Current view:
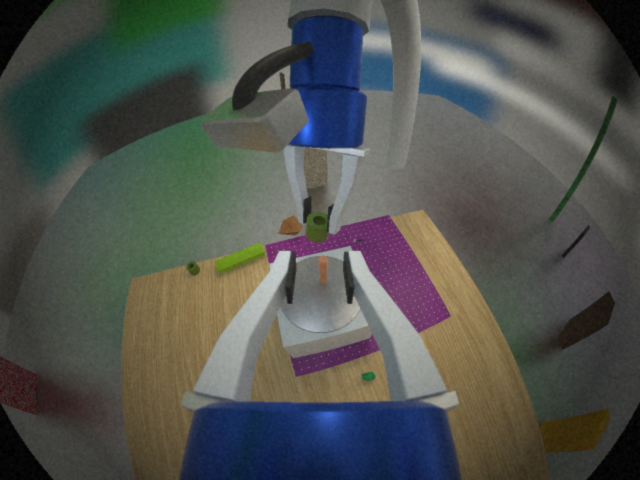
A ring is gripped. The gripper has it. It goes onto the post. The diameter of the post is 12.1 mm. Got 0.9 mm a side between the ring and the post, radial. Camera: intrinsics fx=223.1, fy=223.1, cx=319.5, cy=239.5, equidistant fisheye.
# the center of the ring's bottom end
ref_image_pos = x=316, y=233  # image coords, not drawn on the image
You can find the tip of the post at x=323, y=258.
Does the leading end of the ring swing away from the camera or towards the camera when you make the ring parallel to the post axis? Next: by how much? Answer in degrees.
2° away
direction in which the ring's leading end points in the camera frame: [-0.13, 0.65, 0.75]
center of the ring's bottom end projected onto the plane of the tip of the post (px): x=318, y=255
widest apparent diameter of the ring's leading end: 24 px
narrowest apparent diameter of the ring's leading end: 17 px

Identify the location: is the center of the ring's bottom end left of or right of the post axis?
left

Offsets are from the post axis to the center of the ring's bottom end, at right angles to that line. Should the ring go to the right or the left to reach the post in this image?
The right

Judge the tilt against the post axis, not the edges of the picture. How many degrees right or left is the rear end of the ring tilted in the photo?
9° right.

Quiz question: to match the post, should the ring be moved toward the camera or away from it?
Toward it

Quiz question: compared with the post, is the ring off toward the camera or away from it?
Away from it
